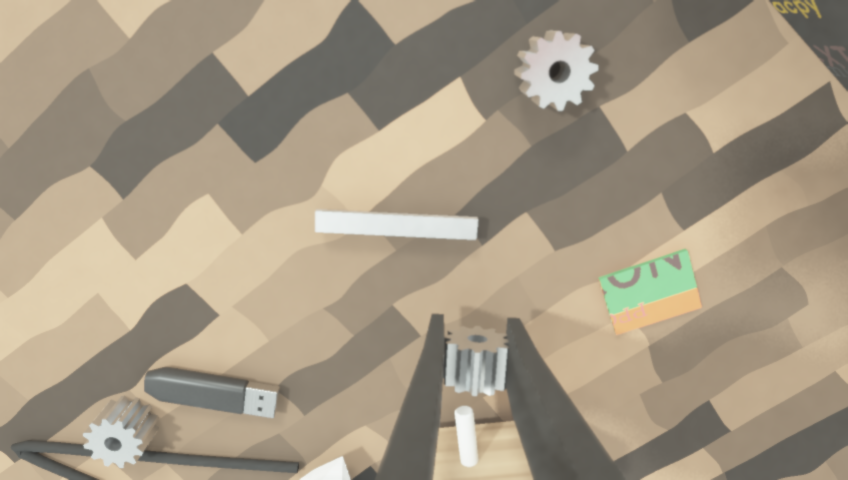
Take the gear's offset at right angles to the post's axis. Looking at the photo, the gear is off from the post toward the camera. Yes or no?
No

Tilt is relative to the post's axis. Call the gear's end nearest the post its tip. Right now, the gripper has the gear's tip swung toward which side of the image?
Left

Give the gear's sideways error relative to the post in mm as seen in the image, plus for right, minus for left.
+4.8 mm

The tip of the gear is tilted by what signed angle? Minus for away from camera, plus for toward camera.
+7°
